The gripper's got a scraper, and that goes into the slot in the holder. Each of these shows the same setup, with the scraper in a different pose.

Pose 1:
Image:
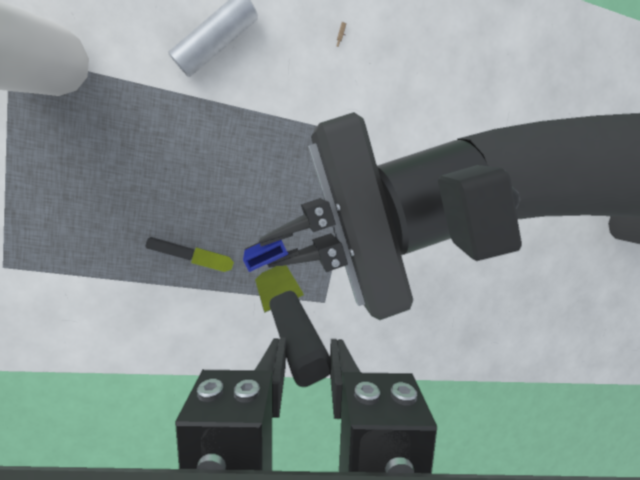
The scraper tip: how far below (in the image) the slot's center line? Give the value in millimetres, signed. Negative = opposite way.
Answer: +5.0

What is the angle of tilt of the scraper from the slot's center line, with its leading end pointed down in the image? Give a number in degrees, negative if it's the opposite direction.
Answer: -4.4
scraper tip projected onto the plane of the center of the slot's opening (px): (268, 263)
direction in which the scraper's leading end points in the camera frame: [-0.26, -0.20, 0.94]

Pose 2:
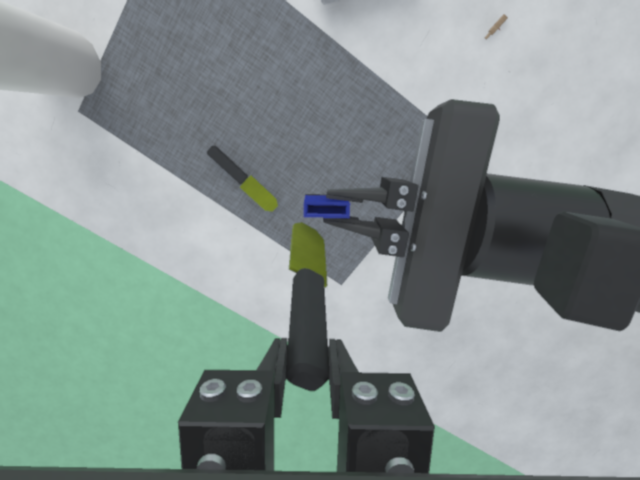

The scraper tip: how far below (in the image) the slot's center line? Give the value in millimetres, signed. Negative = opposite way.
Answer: +8.8

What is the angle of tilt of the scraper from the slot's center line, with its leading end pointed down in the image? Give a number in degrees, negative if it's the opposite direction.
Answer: -16.6
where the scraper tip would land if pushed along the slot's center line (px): (308, 223)
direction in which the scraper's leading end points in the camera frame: [0.00, -0.50, 0.87]

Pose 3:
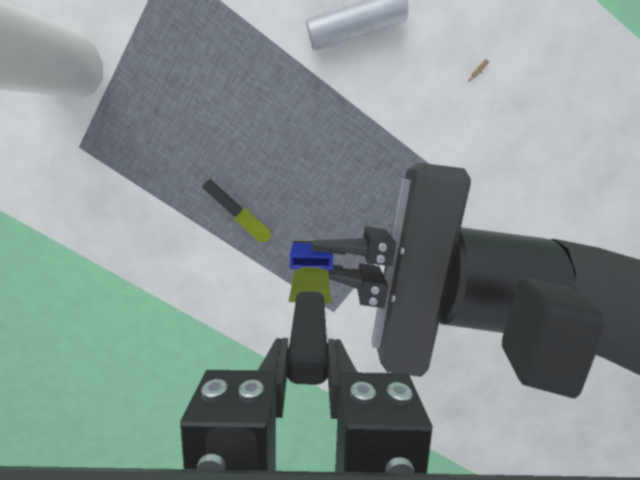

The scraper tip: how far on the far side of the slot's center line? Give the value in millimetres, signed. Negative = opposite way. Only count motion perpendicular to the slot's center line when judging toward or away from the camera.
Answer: +0.6

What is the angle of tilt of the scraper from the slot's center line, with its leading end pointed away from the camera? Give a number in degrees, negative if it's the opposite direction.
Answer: 0.0
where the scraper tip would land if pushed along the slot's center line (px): (311, 263)
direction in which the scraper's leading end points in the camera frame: [0.01, -0.21, 0.98]

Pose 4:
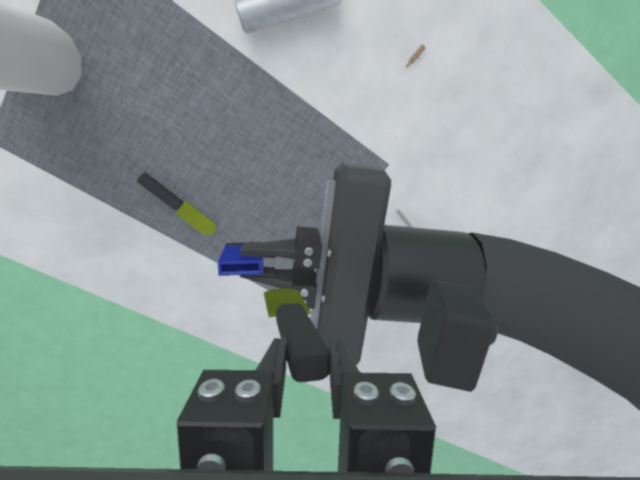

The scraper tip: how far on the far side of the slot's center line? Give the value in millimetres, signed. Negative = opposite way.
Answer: +6.9

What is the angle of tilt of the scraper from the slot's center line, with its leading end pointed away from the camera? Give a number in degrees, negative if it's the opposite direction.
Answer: +13.7
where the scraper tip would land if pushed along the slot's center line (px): (279, 280)
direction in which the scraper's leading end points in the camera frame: [-0.20, -0.06, 0.98]

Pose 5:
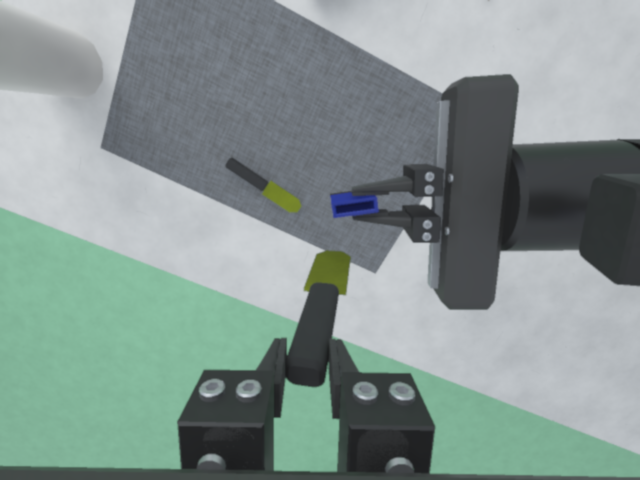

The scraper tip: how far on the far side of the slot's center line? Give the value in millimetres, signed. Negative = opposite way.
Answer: +21.8

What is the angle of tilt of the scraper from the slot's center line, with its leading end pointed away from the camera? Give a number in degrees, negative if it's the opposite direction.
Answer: -1.9
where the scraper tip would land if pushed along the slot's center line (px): (333, 245)
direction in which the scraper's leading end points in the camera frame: [0.16, -0.33, 0.93]

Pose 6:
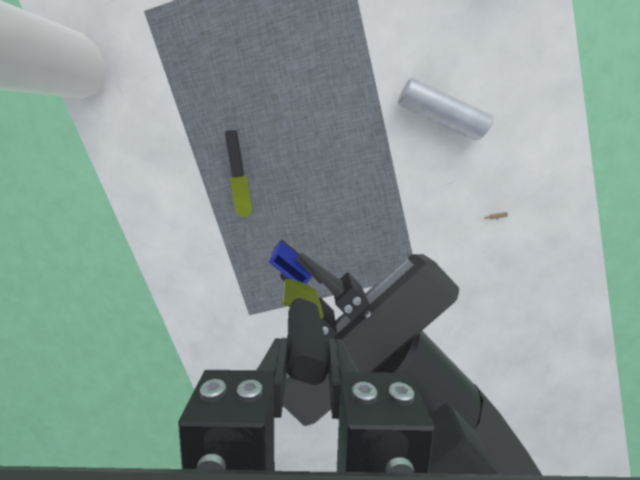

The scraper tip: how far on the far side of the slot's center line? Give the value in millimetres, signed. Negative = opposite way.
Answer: +5.8

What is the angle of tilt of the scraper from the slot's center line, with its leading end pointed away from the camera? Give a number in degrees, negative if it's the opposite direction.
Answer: +4.3
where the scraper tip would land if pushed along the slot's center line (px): (300, 279)
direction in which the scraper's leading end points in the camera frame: [-0.06, -0.10, 0.99]

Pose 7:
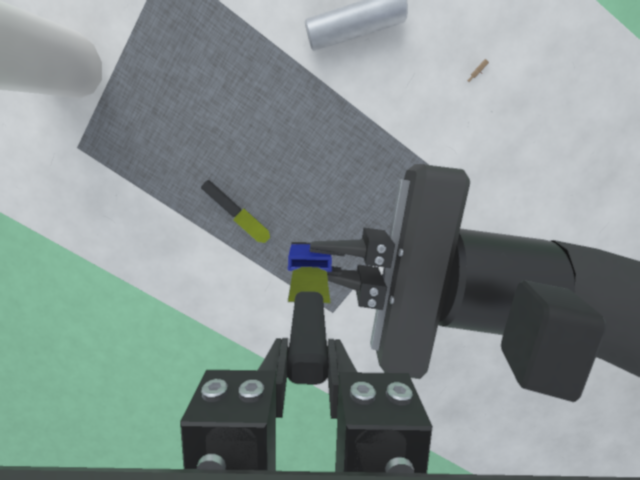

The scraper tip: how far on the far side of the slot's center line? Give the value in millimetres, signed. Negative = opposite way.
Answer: 0.0

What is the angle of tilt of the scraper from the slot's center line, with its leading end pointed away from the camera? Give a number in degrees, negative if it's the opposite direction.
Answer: 0.0
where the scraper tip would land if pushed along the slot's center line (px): (309, 264)
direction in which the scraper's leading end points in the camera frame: [0.00, -0.21, 0.98]

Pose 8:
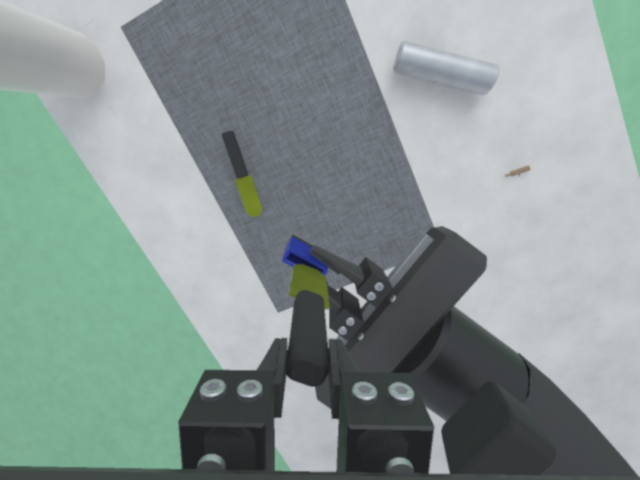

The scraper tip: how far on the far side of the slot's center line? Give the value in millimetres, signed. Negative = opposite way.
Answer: +1.5

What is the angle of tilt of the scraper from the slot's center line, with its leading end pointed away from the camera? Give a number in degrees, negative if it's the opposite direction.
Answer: 0.0
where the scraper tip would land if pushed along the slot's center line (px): (309, 267)
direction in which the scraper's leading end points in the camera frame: [0.00, -0.21, 0.98]
